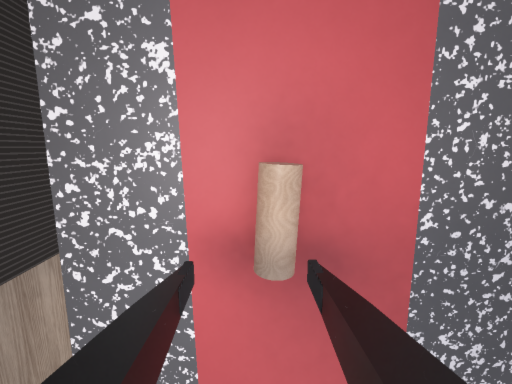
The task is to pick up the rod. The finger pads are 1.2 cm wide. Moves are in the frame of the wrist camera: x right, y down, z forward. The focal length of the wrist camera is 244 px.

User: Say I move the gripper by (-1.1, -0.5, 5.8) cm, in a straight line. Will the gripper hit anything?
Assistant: Yes

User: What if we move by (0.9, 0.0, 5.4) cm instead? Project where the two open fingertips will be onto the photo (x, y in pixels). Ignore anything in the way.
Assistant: (221, 251) and (304, 250)

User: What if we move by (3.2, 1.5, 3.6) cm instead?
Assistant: (248, 276) and (339, 275)

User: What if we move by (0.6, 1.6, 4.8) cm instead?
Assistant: (216, 272) and (301, 271)

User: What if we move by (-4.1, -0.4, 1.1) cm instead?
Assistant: (136, 261) and (242, 259)
